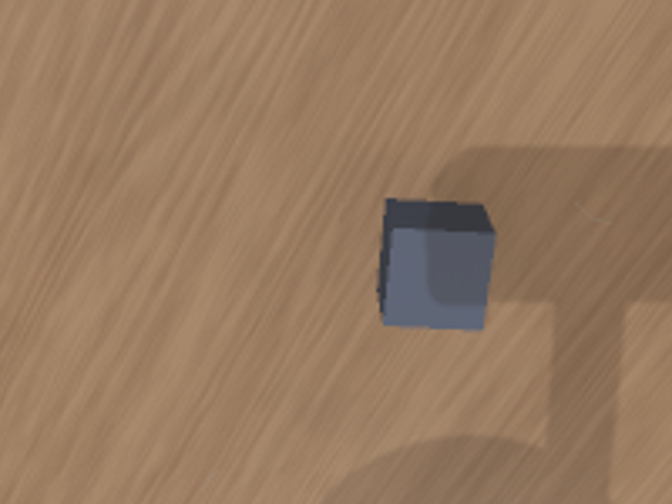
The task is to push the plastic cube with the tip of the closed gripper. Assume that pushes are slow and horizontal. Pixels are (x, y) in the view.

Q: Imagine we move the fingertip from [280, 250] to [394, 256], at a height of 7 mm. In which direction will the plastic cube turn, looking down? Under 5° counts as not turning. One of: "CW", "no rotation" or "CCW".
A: no rotation
